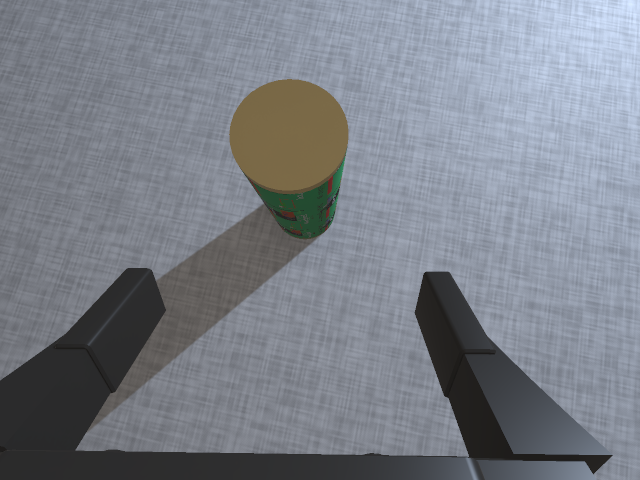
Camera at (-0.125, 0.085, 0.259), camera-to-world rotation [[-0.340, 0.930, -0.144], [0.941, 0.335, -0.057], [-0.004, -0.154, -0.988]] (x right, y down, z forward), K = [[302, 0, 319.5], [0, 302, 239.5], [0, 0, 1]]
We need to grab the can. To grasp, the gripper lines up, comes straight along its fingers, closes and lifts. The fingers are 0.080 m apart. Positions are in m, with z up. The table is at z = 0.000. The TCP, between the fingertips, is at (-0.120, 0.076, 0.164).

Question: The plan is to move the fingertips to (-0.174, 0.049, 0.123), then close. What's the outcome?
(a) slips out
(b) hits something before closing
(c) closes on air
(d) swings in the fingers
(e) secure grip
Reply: e

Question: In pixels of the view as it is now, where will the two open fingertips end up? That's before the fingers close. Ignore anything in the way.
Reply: (201, 160) and (369, 162)

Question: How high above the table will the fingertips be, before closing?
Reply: 0.123 m

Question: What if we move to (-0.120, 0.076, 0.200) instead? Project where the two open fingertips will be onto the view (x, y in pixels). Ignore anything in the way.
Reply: (62, 292) and (477, 297)

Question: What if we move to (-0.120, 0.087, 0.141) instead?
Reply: (217, 299) and (426, 301)

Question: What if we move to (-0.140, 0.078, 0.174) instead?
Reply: (174, 225) and (453, 227)

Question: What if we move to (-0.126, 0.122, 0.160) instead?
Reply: (305, 322) and (558, 325)

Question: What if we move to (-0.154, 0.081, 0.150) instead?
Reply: (229, 208) and (445, 210)

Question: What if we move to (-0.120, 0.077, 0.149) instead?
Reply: (183, 290) and (406, 292)

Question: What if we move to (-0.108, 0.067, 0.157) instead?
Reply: (130, 316) and (373, 319)
